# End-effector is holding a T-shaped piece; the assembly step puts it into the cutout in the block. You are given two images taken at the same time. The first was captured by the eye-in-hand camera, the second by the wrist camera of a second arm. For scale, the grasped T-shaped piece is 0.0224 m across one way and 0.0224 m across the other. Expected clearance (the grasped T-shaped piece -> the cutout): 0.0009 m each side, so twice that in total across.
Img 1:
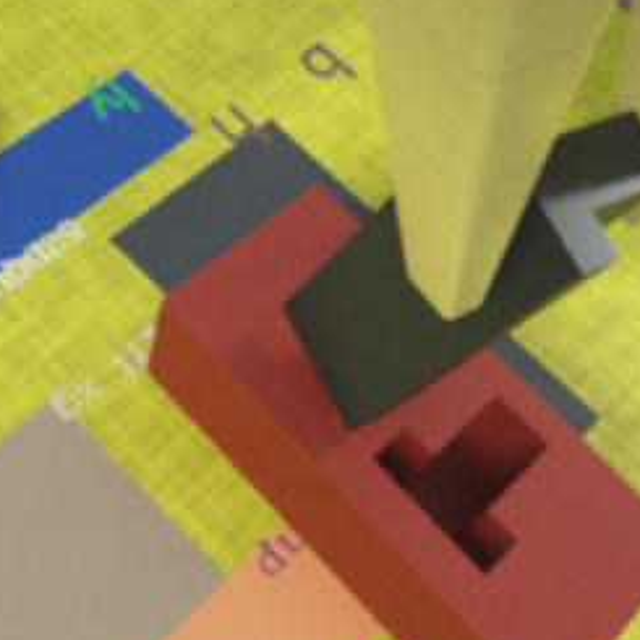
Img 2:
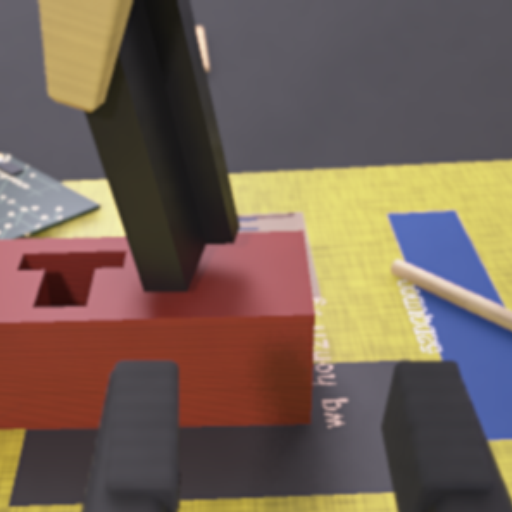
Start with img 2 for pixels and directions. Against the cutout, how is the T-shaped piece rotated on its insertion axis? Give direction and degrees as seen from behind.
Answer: Clockwise 14°
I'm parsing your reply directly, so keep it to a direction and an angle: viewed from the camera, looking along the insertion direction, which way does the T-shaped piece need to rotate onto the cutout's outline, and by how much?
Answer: counterclockwise 14°
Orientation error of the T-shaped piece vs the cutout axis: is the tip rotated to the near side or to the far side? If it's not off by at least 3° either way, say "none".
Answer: Far side
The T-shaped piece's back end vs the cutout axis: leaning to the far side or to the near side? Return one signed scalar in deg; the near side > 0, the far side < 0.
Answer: +5
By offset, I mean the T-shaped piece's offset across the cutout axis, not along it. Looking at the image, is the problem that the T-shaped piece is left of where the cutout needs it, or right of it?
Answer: It's right of it.
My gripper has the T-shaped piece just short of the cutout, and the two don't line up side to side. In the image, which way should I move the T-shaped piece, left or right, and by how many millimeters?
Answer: Left, 24.8 mm
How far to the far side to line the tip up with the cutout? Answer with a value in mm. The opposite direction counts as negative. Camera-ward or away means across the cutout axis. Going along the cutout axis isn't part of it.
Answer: +3.3
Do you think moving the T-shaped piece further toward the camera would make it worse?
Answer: Yes
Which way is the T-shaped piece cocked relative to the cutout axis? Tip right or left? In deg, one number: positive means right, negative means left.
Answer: +11
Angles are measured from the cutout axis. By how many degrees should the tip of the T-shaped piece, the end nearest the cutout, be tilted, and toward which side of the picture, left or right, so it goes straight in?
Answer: 11° to the left
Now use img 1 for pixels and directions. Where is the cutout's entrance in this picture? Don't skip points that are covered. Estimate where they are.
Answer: (477, 466)
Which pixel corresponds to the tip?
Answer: (369, 345)
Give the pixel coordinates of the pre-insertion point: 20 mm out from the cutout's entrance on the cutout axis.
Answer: (525, 420)
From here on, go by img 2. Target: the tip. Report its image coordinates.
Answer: (179, 259)
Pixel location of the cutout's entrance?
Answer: (67, 278)
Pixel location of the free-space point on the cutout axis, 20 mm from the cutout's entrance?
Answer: (54, 193)
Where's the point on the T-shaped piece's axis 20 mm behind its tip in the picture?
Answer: (156, 179)
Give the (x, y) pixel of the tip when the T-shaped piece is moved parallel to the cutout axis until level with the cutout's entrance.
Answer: (180, 274)
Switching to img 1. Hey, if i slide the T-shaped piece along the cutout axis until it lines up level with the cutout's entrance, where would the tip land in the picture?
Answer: (363, 355)
